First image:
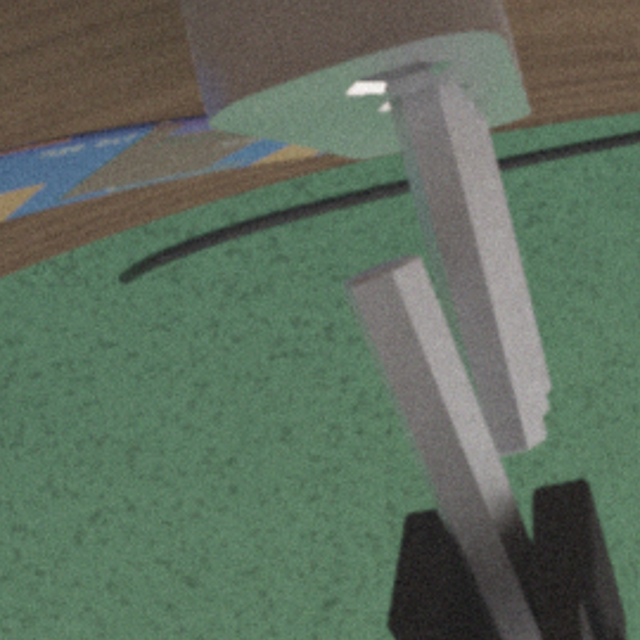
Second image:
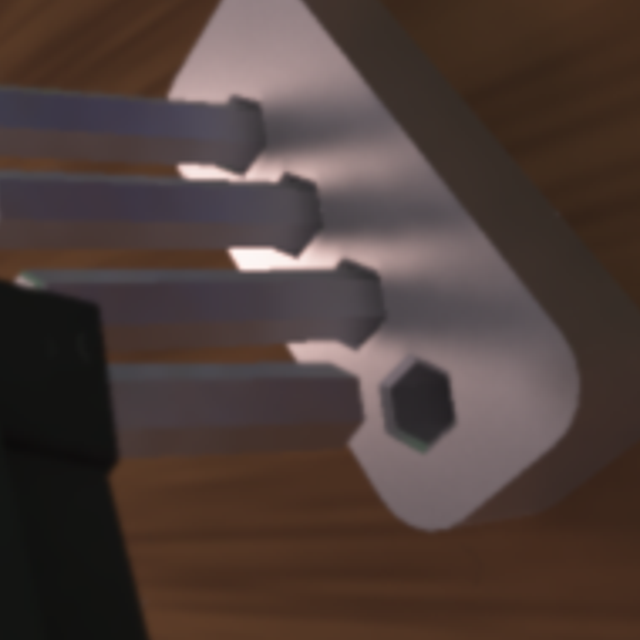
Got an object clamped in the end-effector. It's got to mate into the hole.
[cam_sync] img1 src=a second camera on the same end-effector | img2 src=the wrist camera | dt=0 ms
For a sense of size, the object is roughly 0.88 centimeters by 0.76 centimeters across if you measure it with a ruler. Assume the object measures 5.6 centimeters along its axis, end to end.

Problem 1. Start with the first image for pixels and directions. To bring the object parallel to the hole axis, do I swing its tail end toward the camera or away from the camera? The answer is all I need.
Toward

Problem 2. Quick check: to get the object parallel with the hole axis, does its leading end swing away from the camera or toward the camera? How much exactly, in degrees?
6° away

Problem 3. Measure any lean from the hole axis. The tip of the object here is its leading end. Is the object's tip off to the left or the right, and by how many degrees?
The left, 6°

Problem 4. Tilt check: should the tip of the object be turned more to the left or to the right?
right

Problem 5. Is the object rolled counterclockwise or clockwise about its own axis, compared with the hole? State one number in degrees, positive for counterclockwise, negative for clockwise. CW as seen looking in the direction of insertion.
3

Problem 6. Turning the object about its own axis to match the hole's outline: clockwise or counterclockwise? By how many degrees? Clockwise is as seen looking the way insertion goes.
3° clockwise

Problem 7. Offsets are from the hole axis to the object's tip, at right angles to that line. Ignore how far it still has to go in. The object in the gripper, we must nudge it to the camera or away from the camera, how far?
Away from the camera, 2 mm.

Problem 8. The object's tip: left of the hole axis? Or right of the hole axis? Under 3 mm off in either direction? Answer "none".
Left

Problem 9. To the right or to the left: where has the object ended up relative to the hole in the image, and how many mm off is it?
To the left, 7 mm
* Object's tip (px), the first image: (378, 267)
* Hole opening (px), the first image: (400, 77)
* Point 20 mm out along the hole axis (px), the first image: (446, 257)
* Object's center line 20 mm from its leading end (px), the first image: (448, 439)
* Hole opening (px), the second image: (416, 403)
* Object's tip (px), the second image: (341, 405)
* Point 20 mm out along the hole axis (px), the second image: (283, 415)
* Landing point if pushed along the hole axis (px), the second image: (470, 394)
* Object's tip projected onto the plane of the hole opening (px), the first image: (332, 90)

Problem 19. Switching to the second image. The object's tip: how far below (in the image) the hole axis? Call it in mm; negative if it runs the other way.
0

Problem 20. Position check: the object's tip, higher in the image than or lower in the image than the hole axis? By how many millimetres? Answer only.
0 mm
